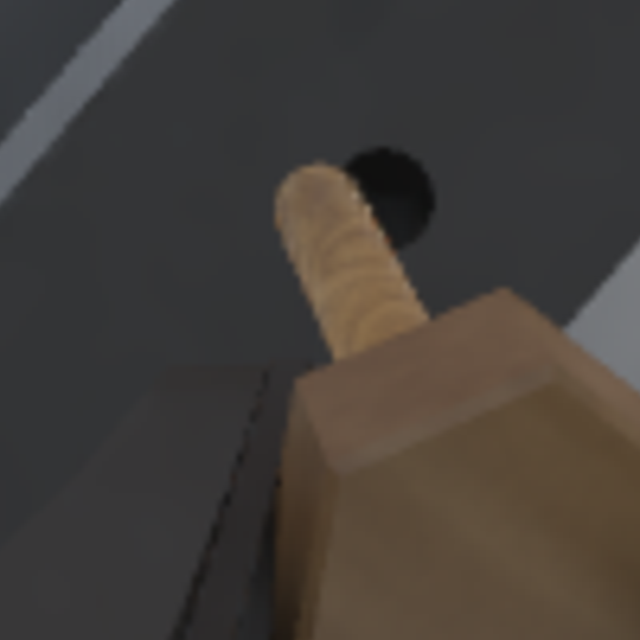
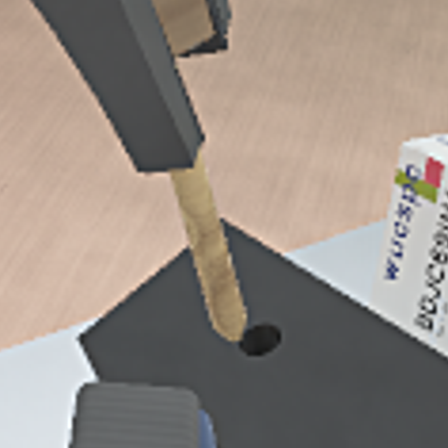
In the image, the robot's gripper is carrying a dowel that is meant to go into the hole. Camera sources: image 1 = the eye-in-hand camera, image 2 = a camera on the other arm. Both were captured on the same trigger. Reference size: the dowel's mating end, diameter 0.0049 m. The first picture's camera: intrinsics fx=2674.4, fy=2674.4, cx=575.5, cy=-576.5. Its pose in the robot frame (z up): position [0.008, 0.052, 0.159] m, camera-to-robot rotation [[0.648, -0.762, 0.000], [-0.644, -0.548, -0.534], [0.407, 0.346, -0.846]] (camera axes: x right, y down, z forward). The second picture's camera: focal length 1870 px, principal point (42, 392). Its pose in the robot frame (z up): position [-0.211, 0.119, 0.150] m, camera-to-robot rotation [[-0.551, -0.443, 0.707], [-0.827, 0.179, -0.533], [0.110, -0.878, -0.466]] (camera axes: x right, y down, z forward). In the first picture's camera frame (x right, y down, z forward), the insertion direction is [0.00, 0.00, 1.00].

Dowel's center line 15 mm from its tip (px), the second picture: (208, 247)

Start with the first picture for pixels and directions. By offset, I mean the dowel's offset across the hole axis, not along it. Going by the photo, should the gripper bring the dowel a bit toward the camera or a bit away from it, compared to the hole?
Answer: A bit away from the camera, 1 mm.

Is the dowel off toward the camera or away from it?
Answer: toward
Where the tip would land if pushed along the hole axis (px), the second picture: (243, 361)
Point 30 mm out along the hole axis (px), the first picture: (338, 379)
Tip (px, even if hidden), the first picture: (310, 192)

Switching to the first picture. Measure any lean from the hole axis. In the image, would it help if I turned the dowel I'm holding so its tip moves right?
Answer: Yes

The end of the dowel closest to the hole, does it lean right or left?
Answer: It leans left.
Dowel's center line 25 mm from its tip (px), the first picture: (380, 336)
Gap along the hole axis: 5 mm

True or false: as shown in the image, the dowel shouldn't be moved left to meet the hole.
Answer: True
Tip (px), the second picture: (234, 338)
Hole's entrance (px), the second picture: (260, 339)

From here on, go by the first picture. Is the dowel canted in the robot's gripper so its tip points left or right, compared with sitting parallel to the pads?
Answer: Left
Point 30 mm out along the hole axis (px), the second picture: (199, 188)
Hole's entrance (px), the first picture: (382, 200)
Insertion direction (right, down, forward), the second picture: [0.35, 0.65, 0.68]
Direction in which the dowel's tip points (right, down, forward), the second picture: [0.29, 0.81, 0.52]
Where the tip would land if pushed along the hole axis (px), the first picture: (318, 169)
